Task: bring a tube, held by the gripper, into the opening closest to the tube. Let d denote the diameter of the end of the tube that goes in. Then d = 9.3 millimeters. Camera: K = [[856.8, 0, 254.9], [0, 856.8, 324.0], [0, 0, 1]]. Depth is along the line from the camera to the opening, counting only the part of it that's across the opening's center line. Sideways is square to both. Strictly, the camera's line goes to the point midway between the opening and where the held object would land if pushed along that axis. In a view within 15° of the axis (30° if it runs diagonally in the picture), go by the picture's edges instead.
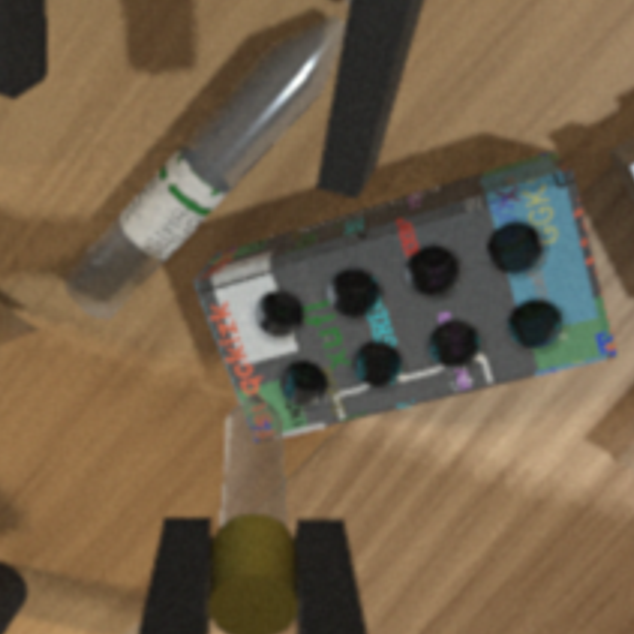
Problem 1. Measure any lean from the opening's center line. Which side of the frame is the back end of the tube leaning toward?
Right

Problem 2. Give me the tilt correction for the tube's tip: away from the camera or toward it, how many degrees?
Away from the camera, 3°

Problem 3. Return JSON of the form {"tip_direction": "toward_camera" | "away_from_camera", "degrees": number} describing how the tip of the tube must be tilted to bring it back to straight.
{"tip_direction": "away_from_camera", "degrees": 3}

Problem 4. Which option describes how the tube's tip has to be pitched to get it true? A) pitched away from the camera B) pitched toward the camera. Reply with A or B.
A

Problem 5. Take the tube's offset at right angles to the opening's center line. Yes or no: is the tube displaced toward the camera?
No

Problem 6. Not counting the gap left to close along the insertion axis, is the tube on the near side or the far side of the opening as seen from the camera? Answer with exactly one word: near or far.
far

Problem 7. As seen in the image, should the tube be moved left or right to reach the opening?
Left

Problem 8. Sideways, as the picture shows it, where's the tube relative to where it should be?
Too far right

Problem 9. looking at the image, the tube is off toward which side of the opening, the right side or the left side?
the right side
